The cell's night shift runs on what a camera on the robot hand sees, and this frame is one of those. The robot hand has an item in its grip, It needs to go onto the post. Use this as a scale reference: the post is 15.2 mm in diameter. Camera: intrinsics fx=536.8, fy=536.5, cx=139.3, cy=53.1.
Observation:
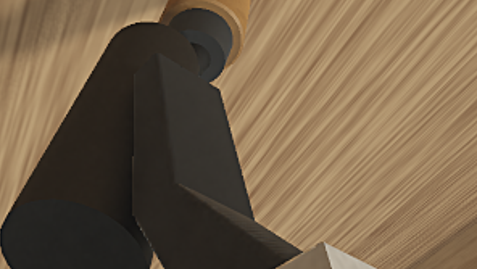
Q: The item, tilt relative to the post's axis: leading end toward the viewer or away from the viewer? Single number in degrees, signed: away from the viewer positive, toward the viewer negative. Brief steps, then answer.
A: Leading end at [151, 64]
30 mm back along its center line: [112, 160]
If it were straight, that would be at [107, 165]
The difference has a component of 6.7 px toward the viewer
At about 4.7 px/mm, that's 6.7 / 4.7 = 1.4 mm
Its tail end leans asin(1.4 / 30) = 3° that way, so its leading end points away from the viewer
So: 3
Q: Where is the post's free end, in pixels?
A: [188, 73]
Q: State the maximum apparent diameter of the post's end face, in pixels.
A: 22 px
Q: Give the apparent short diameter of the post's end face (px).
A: 18 px
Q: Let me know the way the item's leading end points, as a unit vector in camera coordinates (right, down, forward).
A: [0.22, -0.47, 0.86]
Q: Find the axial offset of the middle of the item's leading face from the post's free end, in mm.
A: 2.3 mm
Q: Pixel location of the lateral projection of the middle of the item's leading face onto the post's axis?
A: [186, 79]
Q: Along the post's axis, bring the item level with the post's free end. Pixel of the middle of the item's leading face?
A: [154, 58]
